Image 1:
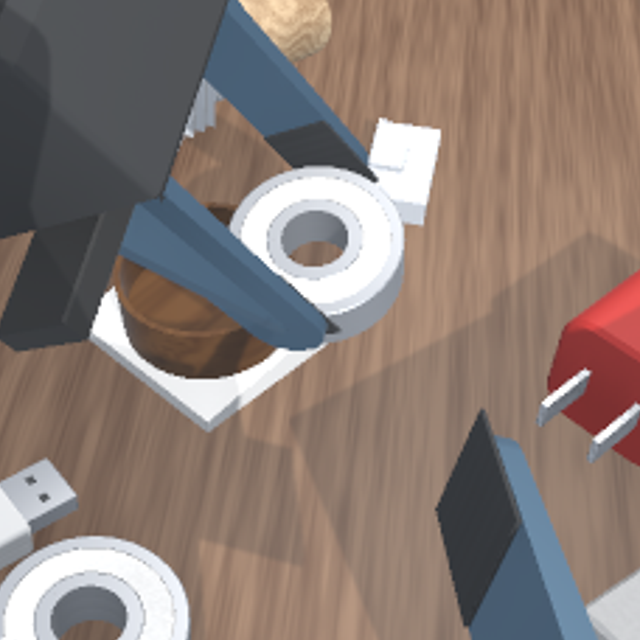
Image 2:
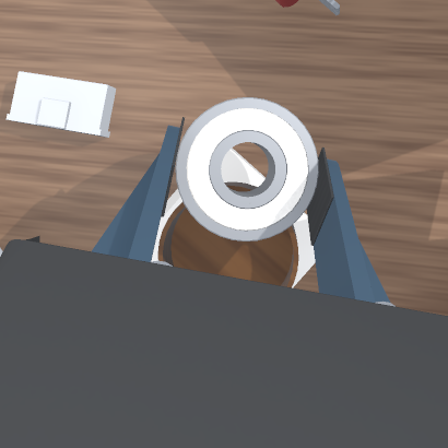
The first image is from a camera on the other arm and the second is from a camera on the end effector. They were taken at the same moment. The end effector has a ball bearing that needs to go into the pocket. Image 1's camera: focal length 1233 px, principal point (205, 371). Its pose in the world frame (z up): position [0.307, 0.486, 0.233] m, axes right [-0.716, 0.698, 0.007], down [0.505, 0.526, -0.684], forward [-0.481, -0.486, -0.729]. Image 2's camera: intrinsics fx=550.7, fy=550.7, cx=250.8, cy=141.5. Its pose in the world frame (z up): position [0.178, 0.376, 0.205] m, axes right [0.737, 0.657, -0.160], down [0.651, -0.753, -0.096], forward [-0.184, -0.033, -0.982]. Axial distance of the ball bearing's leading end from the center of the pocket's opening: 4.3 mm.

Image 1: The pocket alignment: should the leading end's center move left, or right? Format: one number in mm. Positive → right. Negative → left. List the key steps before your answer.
Leading end at (317, 268), pocket at (202, 266)
Gap along the axis ≈ 4.3 mm
Pushed straight in, it lands at (317, 282)
Its miss has a component of 113.2 px right
Scale that way ≈ 4.63 px/mm
Offset = 113.2 / 4.63 = 24.4 mm
Final answer: -24.4
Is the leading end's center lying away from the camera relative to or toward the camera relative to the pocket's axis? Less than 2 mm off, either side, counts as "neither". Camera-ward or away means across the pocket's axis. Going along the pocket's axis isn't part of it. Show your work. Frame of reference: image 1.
Image 1: leading end at (317, 268), pocket at (202, 266)
Image 2: leading end at (243, 166), pocket at (227, 256)
Let g be the gap along the axis, d the offset away from image 1's camera, and s the offset to the right in image 1
s ≈ 24.4 mm
In image 1 it looks -3.7 mm out along the axis: 0.68 g + 0.73 d - 0.05 s = -3.7
In image 2 it looks -6.8 mm across the axis (right is positive): -0.84 d - 0.54 s = -6.8
Solving: g = 4.5 mm, d = -7.6 mm
Final answer: toward
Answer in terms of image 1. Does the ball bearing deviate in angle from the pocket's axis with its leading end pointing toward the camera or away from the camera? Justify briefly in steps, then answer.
If it were straight, the ball bearing would be seen about 42° from end-on
It's seen about 32° from end-on
Its tail end leans 42 - 32 = 10° toward the camera, so its leading end points away from the camera
Final answer: away
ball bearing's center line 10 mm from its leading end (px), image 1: (315, 242)
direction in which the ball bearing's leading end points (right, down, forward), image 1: [0.13, 0.45, 0.88]
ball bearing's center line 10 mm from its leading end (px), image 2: (247, 169)
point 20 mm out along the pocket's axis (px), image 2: (219, 272)
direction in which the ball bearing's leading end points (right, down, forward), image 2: [-0.13, -0.02, 0.99]
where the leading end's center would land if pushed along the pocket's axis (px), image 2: (244, 166)
